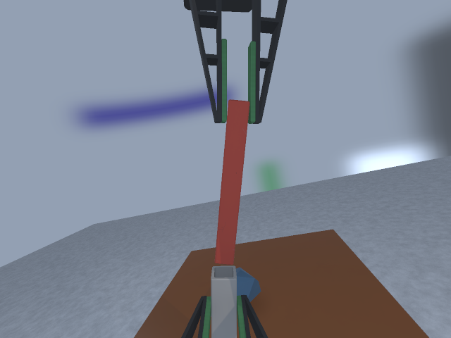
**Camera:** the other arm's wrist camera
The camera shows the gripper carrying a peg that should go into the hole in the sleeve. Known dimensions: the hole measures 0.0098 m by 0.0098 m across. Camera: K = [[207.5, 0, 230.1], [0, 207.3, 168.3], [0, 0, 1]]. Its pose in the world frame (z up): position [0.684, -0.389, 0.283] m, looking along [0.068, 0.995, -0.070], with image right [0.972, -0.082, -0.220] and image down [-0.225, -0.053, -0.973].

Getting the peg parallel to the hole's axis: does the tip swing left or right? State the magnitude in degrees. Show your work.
Tip at [224, 259]
50 mm back along its center line: [233, 164]
If it were straight, that would be at [223, 163]
The difference has a component of 9.0 px right
At about 2.03 px/mm, that's 9.0 / 2.03 = 4.4 mm
Its back end leans asin(4.4 / 50) = 5° that way, so its tip points left
So: Right, 5°
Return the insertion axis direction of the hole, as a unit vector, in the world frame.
[-0.22, 0.01, -0.98]
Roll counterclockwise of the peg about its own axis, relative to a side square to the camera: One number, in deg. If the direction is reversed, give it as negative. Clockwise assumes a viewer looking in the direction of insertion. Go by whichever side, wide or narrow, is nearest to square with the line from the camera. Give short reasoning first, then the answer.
Across its tip, its midline runs from [216, 258] to [232, 259]
Square to the camera, that would run from [216, 258] to [232, 260]
So it's rolled about 1° counterclockwise
So: +1
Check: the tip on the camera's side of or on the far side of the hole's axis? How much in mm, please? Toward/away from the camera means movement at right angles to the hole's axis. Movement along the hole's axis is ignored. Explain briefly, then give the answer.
Tip at [224, 259], hole at [223, 272]
Gap along the axis ≈ 6.1 mm
Pushed straight in, it lands at [224, 270]
Its miss has a component of 1.6 px away from the camera
Scale that way ≈ 1.07 px/mm
Offset = 1.6 / 1.07 = 1.5 mm
So: Far side, 1.5 mm
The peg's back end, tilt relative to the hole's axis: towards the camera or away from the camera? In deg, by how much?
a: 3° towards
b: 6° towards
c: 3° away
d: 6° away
b
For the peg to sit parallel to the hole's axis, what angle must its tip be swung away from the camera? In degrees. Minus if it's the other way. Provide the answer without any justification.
-6
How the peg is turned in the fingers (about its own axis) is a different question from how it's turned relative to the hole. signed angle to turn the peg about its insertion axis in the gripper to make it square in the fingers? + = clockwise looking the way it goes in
-9°
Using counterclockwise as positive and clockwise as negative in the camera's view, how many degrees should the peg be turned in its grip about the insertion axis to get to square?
+9°
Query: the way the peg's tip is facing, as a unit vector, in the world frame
[-0.30, 0.12, -0.95]
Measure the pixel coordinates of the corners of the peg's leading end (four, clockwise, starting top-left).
[216, 253], [232, 255], [232, 265], [215, 263]
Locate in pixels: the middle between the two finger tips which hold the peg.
[237, 122]
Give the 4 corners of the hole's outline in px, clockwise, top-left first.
[214, 267], [233, 266], [233, 277], [213, 277]
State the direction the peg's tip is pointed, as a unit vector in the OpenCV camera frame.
[-0.09, 0.98, 0.16]
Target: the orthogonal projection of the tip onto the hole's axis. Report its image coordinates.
[223, 260]
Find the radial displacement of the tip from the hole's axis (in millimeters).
1.5 mm
